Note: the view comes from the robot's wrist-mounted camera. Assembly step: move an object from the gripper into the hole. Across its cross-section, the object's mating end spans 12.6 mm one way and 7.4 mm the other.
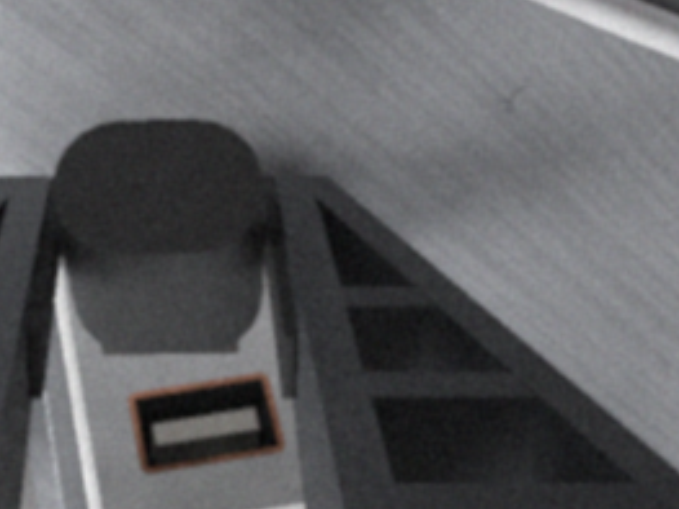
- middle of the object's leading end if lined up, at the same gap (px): (207, 348)
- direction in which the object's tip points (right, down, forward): [0.04, 0.48, 0.88]

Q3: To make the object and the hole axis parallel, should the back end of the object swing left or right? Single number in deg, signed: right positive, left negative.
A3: 1

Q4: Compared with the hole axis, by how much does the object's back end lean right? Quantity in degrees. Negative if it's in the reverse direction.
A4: -1

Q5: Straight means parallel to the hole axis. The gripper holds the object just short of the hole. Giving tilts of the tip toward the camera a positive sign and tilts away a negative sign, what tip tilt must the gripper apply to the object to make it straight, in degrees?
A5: +15°
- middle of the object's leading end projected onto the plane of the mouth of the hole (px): (171, 391)
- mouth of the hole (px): (205, 422)
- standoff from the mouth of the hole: 13.3 mm
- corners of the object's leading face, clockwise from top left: (103, 279), (237, 277), (239, 354), (102, 356)
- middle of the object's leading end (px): (170, 316)

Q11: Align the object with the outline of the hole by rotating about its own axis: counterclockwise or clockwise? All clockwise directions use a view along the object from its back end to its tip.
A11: counterclockwise
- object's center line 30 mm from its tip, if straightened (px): (169, 110)
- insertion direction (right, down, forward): [0.01, 0.68, 0.73]

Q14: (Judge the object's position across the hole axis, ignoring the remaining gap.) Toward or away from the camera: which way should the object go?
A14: Toward the camera

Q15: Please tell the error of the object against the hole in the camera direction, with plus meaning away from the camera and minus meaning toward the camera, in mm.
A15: +3.4 mm
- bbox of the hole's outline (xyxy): [133, 377, 279, 468]

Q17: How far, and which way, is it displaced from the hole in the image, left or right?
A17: 3.4 mm left

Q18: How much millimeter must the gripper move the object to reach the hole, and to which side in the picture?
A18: 3.4 mm to the right
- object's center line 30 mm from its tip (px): (158, 192)
